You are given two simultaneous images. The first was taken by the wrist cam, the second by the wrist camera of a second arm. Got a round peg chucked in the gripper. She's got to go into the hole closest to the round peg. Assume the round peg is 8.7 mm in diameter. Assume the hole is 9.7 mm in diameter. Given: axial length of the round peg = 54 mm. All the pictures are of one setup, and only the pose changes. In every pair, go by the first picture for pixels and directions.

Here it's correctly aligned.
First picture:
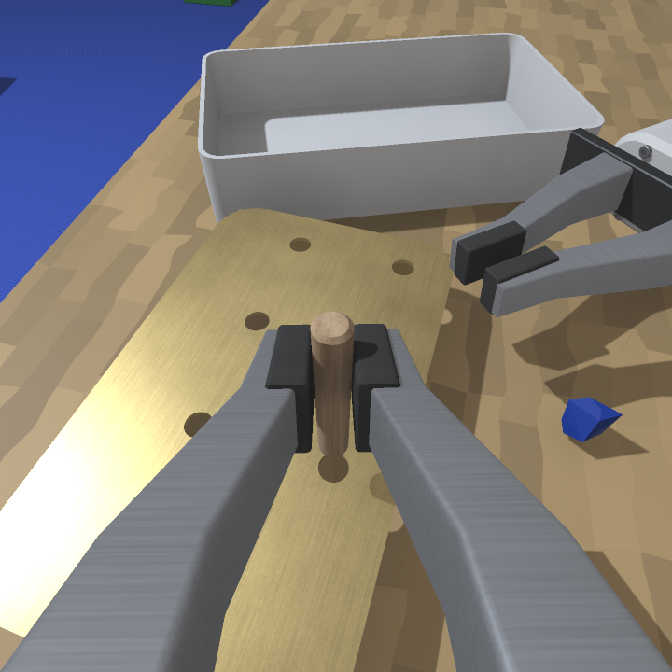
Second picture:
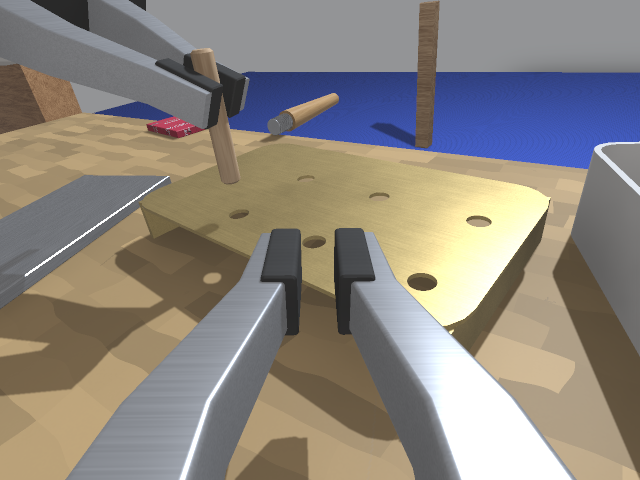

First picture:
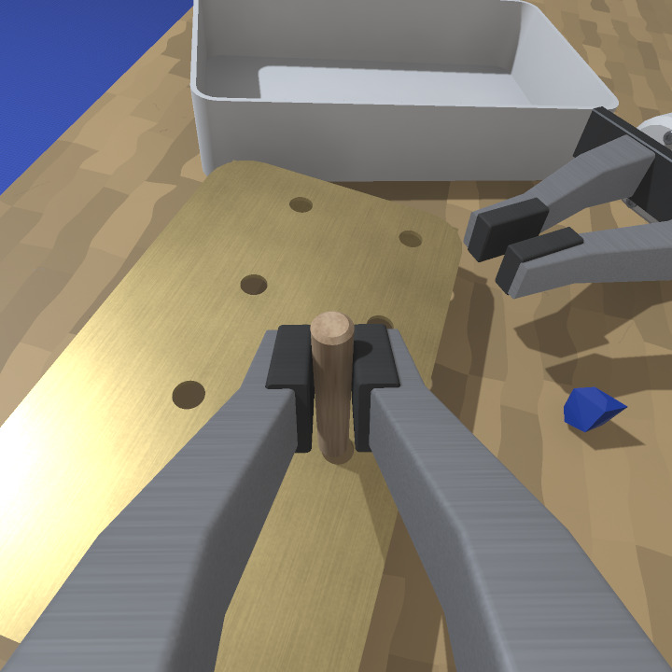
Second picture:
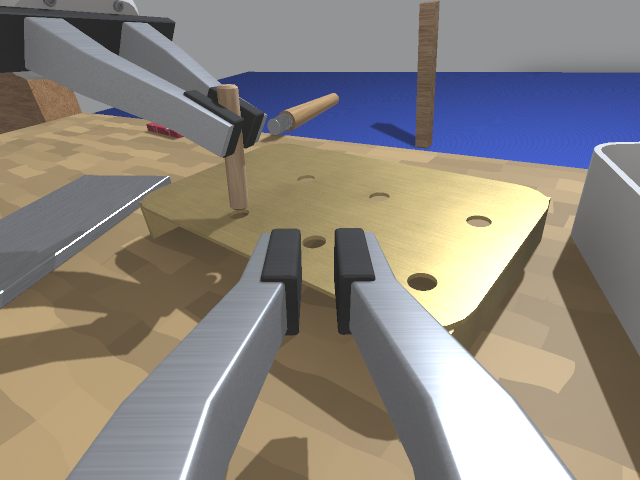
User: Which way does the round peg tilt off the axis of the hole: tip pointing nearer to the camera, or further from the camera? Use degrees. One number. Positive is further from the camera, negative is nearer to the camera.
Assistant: -2

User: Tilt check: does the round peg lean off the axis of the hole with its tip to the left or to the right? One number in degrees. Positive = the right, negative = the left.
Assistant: 7

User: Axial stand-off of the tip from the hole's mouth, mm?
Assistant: 2.5 mm

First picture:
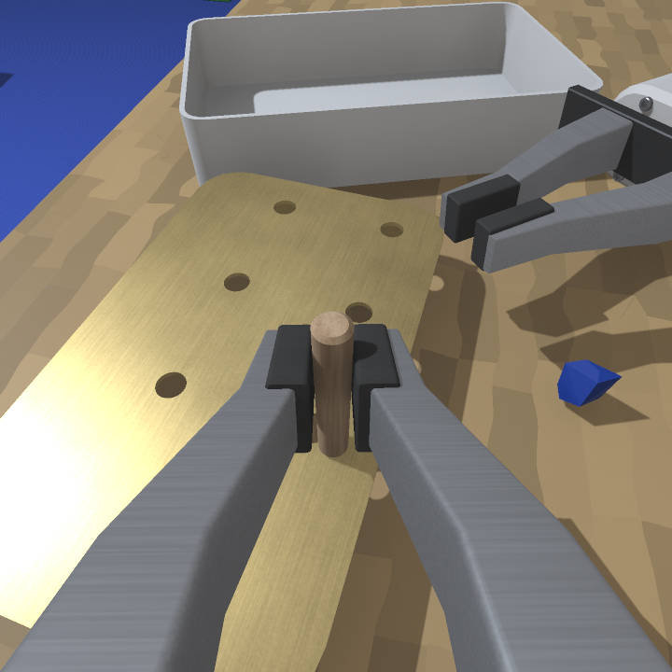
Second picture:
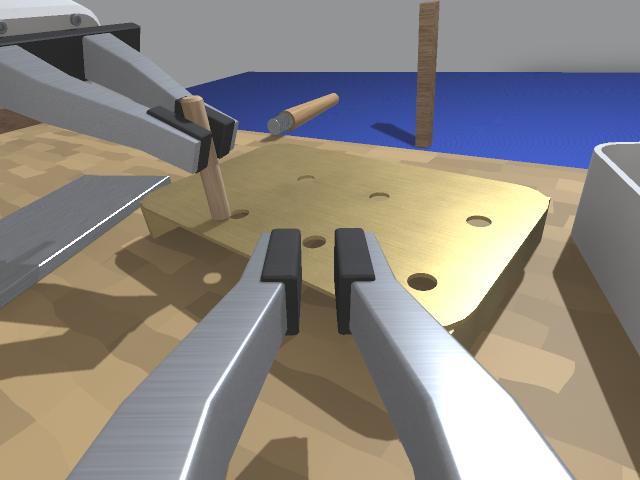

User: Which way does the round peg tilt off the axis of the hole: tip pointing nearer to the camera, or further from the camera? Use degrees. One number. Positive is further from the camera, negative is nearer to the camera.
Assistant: 0

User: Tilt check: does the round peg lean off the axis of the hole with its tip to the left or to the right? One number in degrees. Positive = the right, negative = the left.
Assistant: 0

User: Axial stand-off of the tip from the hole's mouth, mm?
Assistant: 0.3 mm

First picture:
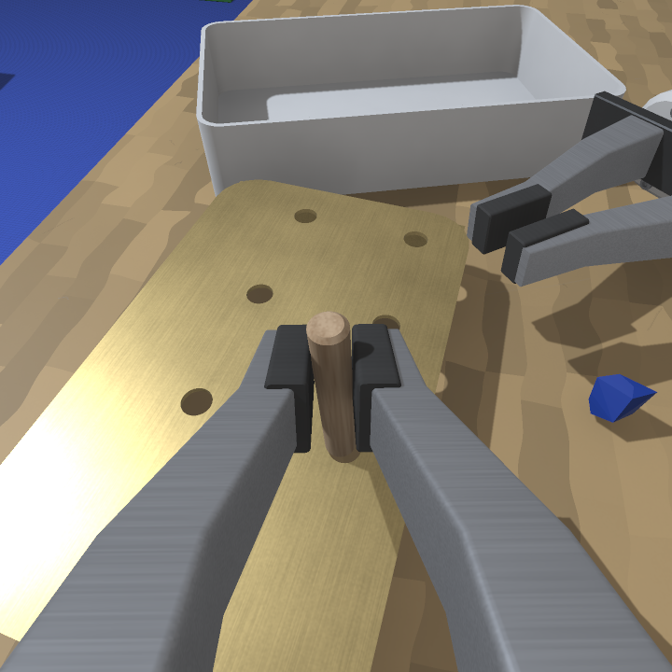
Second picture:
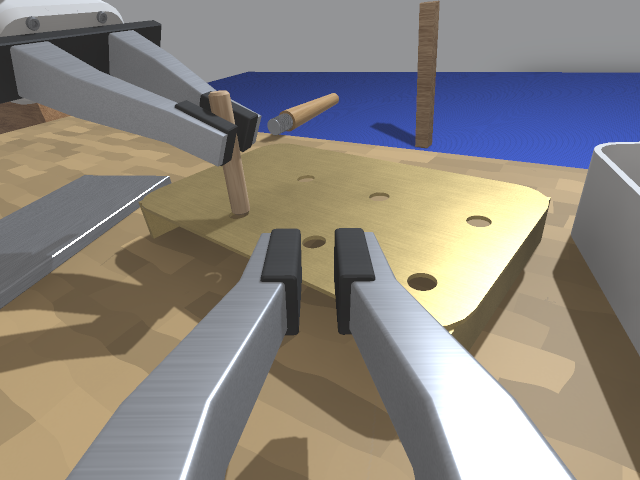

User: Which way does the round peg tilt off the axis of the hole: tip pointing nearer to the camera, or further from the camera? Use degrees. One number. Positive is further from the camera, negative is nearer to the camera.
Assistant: 0

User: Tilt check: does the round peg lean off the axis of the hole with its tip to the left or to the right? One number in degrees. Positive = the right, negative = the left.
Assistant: 3

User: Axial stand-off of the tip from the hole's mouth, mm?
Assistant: 0.3 mm

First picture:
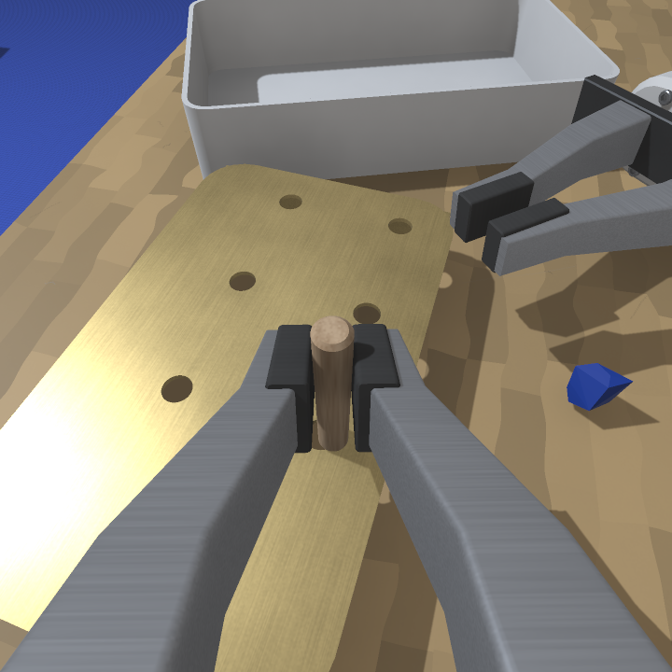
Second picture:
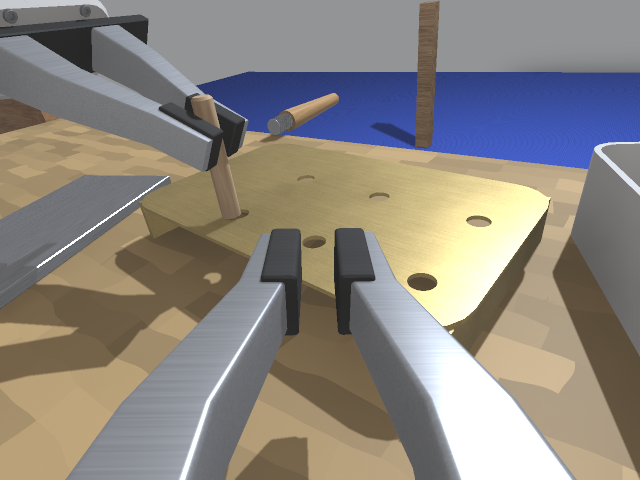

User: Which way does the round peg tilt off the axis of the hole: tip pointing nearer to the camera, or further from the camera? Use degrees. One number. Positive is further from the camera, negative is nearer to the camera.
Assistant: 1

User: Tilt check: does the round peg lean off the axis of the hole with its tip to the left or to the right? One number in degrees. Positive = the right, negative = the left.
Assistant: 0

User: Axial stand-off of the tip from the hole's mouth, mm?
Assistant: 0.2 mm
